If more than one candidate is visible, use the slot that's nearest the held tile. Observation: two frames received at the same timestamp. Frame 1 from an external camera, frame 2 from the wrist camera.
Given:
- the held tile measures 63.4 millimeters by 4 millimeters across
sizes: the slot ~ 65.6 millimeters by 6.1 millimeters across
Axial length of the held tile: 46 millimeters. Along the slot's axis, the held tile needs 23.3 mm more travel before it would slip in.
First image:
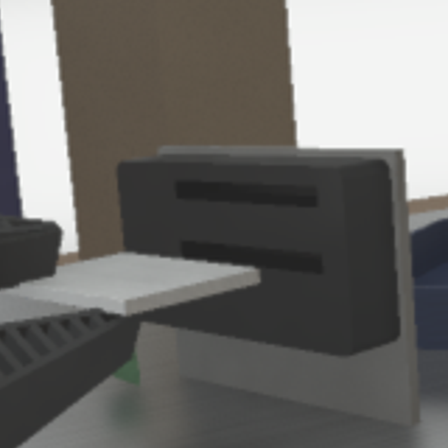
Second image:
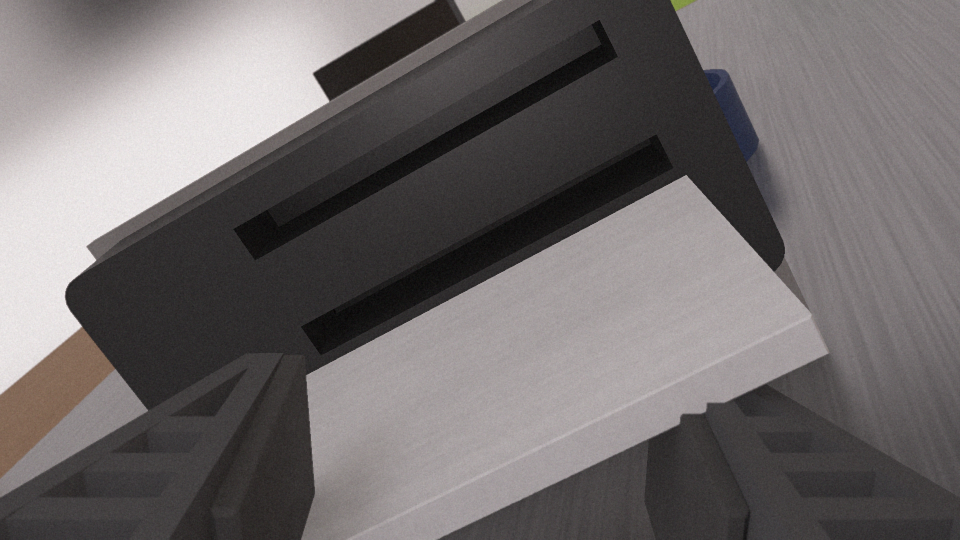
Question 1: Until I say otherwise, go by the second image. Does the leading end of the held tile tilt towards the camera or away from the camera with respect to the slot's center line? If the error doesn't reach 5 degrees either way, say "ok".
ok
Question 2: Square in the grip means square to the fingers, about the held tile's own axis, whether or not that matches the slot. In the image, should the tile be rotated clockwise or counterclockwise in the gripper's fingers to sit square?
clockwise
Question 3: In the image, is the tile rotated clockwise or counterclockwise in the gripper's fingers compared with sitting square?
counterclockwise
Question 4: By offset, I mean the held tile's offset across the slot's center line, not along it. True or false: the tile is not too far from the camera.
True
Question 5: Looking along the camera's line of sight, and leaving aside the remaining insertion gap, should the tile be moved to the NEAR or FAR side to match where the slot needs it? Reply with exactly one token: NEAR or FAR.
FAR
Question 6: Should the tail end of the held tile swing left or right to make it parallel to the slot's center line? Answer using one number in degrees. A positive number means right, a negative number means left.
0
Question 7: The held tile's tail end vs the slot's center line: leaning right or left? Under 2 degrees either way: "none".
none
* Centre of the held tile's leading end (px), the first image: [188, 266]
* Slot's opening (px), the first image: [247, 256]
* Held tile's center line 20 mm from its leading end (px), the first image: [134, 279]
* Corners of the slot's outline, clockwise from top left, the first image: [180, 239], [321, 253], [323, 274], [181, 258]
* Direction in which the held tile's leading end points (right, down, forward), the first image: [0.73, -0.19, 0.65]
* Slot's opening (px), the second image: [481, 249]
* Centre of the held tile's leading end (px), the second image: [480, 298]
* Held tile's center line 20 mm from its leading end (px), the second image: [480, 364]
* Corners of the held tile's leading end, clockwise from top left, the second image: [278, 389], [685, 174], [698, 200], [293, 411]
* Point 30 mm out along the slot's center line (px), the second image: [482, 324]
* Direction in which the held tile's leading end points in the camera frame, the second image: [0.00, -0.35, 0.94]
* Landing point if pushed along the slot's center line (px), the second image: [479, 244]
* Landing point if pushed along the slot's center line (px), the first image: [247, 253]
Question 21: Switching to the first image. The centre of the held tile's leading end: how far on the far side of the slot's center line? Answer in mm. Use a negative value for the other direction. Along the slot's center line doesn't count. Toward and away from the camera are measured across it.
0
